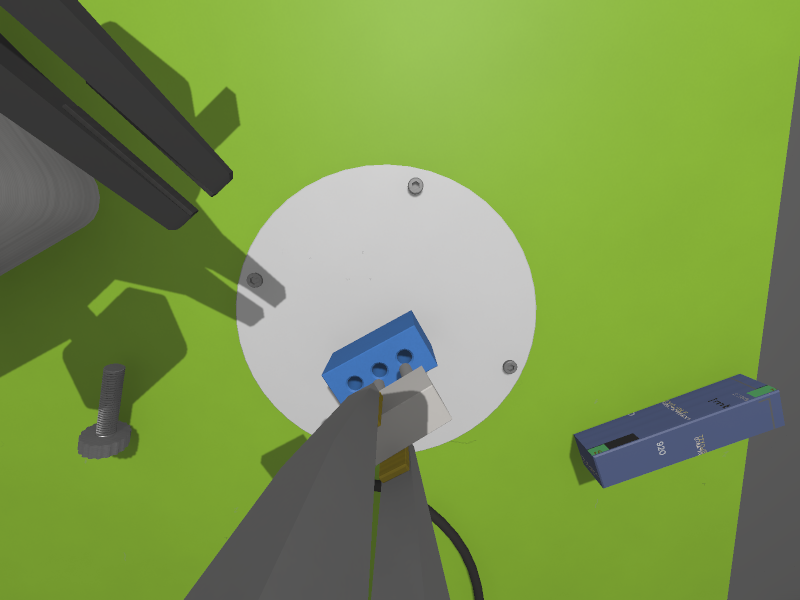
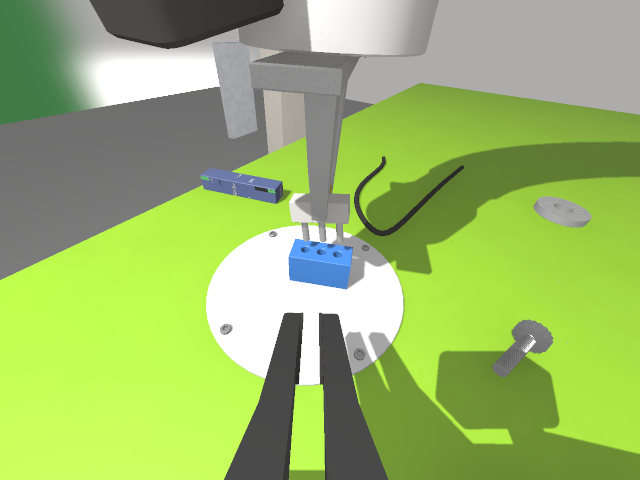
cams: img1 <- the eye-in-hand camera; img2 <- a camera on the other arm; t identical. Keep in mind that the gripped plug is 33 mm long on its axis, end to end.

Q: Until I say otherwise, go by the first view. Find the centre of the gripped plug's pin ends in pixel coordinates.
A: (378,384)
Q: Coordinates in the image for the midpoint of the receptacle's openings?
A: (379,371)
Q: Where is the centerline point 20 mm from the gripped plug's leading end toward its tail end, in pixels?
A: (383,411)
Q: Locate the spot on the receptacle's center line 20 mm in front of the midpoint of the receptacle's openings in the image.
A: (376,395)
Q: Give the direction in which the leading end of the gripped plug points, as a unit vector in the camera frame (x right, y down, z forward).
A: [-0.15, -0.19, 0.97]
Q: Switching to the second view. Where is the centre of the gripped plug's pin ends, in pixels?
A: (323,240)
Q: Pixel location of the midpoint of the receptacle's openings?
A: (321,251)
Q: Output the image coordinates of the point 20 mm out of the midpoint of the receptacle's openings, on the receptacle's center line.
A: (323,229)
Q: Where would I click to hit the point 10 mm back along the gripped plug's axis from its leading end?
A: (322,228)
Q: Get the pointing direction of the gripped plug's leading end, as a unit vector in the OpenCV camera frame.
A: [0.07, 0.80, 0.60]
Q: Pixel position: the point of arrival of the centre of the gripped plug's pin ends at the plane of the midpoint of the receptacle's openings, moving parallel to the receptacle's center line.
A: (322,250)
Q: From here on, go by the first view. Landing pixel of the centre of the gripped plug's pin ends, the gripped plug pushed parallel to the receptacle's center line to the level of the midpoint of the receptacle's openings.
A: (379,373)
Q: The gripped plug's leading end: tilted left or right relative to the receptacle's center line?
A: left
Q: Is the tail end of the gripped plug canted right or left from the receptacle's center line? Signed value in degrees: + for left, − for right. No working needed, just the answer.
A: -7
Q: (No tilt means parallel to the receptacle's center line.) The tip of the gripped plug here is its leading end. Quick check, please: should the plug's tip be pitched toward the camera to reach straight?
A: Yes
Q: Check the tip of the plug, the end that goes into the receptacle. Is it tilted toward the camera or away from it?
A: Away from it
